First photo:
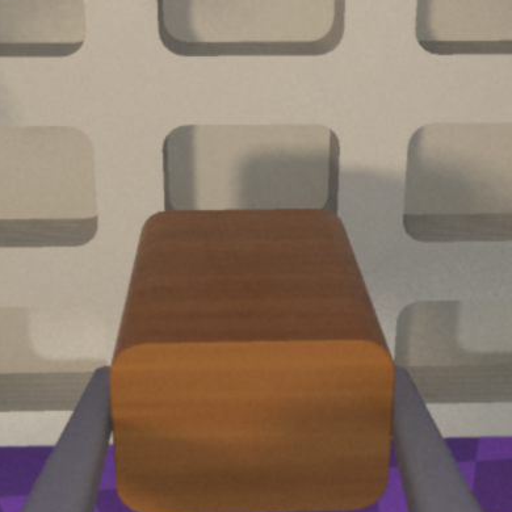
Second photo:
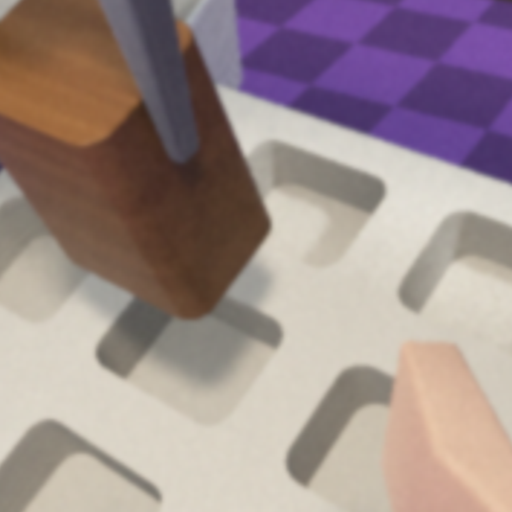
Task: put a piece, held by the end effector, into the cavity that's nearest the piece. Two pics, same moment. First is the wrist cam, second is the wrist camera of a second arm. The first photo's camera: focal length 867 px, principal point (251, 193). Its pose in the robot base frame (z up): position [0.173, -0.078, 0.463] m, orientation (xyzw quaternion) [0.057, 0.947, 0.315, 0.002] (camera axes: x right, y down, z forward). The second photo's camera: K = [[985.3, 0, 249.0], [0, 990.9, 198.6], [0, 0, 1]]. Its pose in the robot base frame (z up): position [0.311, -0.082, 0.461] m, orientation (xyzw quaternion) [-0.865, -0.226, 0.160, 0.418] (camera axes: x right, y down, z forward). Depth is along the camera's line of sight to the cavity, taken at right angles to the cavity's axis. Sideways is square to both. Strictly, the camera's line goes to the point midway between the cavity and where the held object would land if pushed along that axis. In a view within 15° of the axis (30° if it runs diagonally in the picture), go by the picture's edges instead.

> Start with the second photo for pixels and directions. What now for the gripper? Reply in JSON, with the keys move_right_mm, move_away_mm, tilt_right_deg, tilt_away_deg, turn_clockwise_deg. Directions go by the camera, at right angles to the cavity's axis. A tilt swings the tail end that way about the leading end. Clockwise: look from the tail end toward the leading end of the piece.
{"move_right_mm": -9.4, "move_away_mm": -0.9, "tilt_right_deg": 0, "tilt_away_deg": 0, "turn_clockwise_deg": 0}
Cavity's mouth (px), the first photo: (251, 185)
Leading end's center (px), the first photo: (243, 276)
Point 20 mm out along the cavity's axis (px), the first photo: (254, 211)
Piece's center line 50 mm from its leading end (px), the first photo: (250, 393)
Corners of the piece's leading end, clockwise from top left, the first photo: (139, 210), (345, 207), (340, 338), (145, 341)
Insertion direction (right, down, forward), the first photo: [-0.03, -0.33, 0.94]
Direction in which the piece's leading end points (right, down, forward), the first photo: [-0.03, -0.33, 0.94]
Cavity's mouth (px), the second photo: (187, 342)
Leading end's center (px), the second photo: (167, 238)
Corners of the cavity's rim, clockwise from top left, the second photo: (161, 262), (293, 327), (216, 435), (85, 356)
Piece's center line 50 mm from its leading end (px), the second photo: (88, 97)
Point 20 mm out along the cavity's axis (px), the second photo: (162, 303)
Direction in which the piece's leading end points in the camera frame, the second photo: [0.27, 0.61, 0.75]
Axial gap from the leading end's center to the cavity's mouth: 40 mm
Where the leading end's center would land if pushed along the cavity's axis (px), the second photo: (214, 322)
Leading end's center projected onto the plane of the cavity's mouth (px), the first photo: (239, 215)
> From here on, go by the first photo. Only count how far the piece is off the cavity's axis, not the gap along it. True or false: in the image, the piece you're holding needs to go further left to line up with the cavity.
False
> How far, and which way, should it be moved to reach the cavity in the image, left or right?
4 mm right
